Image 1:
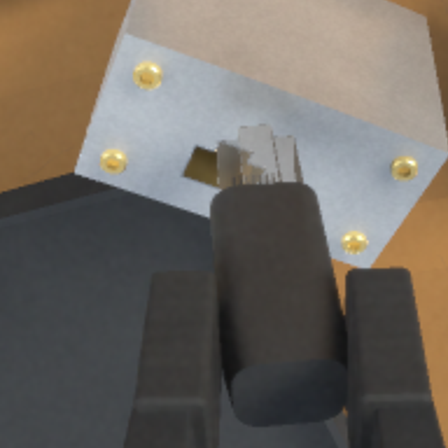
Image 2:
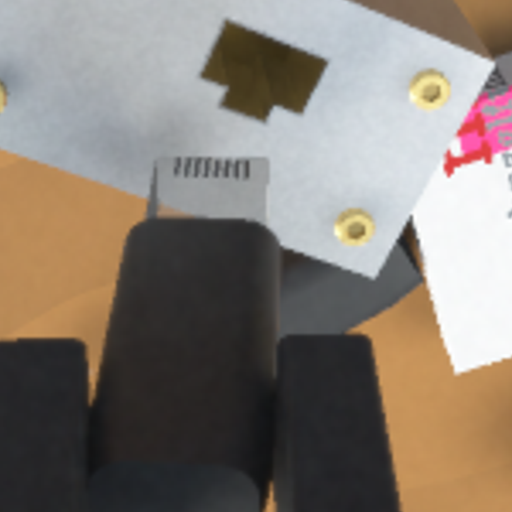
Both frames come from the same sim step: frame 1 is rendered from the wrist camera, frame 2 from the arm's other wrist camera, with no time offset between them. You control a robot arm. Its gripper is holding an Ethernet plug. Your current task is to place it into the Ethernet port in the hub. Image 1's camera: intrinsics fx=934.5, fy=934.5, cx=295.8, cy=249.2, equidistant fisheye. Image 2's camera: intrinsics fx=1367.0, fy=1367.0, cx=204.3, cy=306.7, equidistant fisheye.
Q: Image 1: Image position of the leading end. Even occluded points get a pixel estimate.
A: x=255, y=155
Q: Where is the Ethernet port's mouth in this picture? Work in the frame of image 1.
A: x=223, y=172
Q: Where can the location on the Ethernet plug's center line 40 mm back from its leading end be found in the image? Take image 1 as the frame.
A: x=283, y=348
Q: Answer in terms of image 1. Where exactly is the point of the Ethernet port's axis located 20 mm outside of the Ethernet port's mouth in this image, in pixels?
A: x=212, y=259
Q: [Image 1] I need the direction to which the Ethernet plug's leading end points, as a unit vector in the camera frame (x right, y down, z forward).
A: [-0.12, -0.64, 0.76]
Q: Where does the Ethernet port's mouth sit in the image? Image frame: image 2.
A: x=264, y=68
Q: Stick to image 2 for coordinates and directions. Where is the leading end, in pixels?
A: x=213, y=183
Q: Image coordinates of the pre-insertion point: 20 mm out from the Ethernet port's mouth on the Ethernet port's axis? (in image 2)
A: x=287, y=152
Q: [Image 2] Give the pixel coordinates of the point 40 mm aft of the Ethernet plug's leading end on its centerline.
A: x=181, y=449
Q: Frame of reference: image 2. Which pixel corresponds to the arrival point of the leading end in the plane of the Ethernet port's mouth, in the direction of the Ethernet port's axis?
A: x=208, y=151
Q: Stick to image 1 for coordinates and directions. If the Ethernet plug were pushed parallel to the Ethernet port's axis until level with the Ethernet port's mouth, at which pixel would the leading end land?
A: x=258, y=125
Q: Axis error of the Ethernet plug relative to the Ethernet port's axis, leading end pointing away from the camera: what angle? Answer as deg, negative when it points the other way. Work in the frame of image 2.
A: -2.6
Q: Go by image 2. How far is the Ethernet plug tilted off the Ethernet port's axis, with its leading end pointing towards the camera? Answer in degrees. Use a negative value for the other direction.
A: 2.6
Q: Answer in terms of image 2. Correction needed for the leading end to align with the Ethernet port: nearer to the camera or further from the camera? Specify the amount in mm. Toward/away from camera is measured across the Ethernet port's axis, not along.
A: Nearer, 8.3 mm
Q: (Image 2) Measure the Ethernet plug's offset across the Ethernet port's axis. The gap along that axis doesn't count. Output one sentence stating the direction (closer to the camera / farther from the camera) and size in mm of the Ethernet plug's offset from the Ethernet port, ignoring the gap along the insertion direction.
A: The Ethernet plug is 8.3 mm farther from the camera.
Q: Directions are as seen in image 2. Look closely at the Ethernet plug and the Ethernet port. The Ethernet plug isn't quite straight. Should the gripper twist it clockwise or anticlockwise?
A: clockwise
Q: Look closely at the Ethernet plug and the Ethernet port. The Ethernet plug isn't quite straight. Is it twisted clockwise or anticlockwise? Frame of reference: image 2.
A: anticlockwise
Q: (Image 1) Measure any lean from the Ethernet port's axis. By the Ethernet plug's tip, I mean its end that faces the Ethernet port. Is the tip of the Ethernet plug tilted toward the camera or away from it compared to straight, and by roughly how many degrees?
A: Away from the camera, 5.1°
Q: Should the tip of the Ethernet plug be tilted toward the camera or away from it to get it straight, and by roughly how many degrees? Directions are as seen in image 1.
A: Toward the camera, 5.1°
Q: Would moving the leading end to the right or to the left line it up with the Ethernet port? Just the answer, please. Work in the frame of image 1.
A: Left
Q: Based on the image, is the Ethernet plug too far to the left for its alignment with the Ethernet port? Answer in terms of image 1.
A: No
